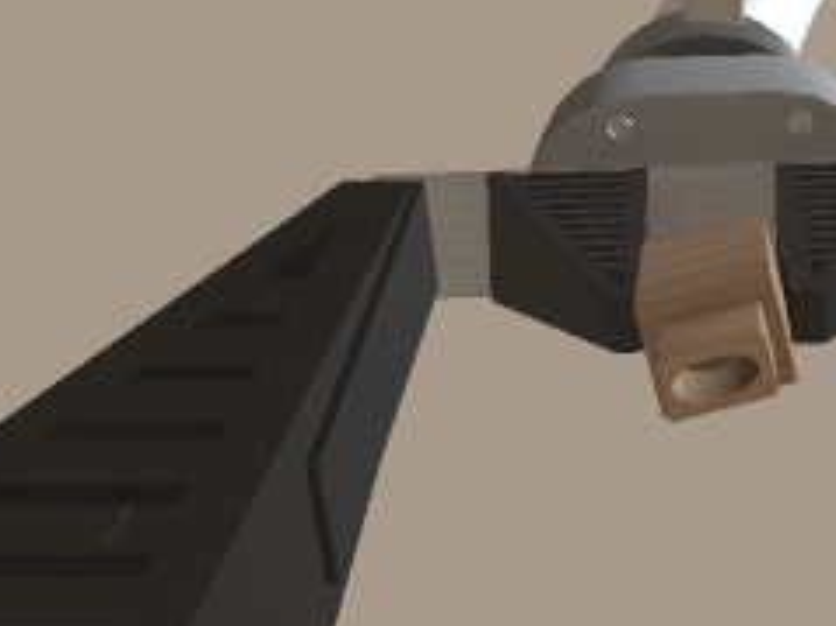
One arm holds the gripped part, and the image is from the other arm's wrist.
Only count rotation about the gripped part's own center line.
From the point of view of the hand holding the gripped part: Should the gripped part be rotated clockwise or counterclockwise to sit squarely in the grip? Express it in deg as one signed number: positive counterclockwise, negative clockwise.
12.7
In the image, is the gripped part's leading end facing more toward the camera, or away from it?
toward
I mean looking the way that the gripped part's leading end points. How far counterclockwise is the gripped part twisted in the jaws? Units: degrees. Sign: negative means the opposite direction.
-12.7
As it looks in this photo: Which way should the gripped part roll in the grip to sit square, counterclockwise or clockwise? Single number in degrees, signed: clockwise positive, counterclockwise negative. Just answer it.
12.7
